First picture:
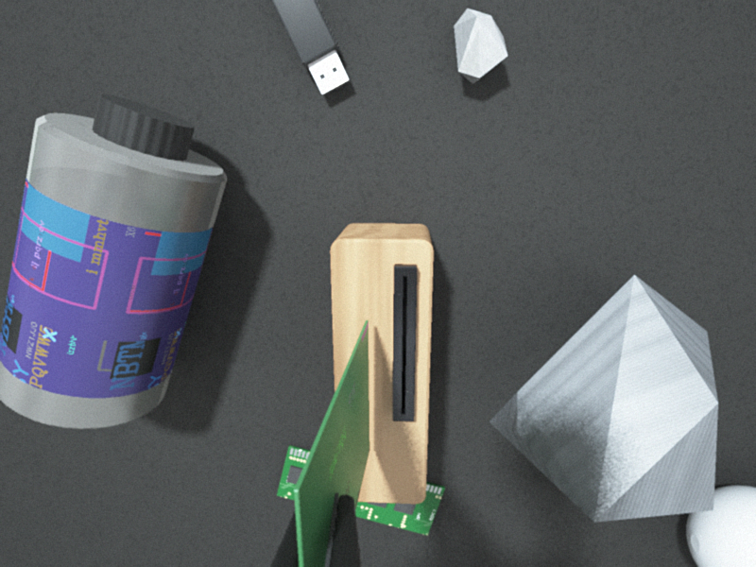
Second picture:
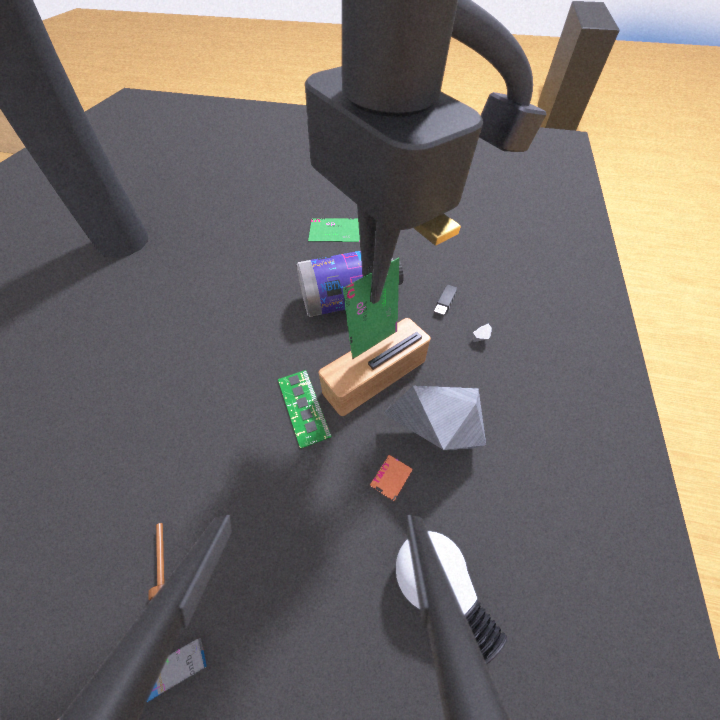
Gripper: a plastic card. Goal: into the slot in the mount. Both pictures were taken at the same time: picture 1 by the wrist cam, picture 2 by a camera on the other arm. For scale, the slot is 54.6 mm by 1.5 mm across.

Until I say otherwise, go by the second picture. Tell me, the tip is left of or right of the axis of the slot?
Left
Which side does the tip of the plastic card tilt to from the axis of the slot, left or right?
Right
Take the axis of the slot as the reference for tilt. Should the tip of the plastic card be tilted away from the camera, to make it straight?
Yes
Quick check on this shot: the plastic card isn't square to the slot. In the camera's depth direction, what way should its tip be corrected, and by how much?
Away from the camera, 1.8°
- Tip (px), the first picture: (367, 387)
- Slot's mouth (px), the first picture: (404, 348)
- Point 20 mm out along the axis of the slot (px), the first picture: (403, 372)
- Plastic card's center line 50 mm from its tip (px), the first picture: (340, 479)
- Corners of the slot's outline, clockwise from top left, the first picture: (403, 278), (407, 278), (405, 412), (401, 412)
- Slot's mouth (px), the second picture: (395, 348)
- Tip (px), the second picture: (375, 345)
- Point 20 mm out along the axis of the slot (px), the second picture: (397, 335)
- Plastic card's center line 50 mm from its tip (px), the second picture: (373, 306)
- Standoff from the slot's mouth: 3.4 mm
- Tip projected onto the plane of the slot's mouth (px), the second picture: (375, 347)
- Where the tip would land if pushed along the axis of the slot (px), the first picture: (368, 383)
